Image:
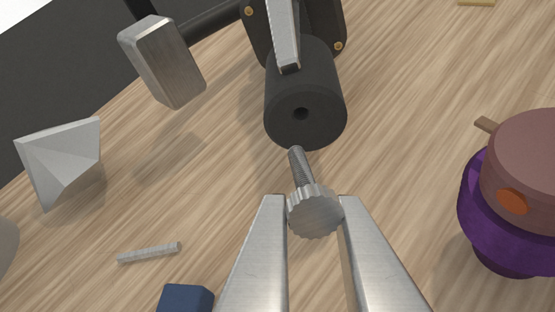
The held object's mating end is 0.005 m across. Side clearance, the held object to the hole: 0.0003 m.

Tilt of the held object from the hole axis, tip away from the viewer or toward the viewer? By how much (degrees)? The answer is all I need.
12.4 degrees away
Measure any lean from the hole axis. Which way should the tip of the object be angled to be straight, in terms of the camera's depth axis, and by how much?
Toward the camera, 12.4°
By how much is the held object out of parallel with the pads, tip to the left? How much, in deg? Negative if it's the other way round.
5.3
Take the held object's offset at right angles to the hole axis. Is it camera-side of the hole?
Yes.
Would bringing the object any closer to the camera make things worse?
Yes
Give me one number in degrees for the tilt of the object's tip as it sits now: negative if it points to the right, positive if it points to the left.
+7.0°
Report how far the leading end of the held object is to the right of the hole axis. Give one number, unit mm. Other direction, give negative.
-3
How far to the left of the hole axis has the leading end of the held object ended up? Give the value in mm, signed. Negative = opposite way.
3
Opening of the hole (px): (301, 115)
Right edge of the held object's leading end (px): (304, 151)
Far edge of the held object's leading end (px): (296, 159)
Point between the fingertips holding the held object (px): (310, 202)
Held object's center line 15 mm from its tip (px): (304, 182)
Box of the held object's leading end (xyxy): [287, 145, 304, 159]
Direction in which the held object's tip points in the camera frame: [-0.10, -0.49, 0.86]
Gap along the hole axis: 27 mm
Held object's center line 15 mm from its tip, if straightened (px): (298, 192)
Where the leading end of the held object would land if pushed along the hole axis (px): (292, 99)
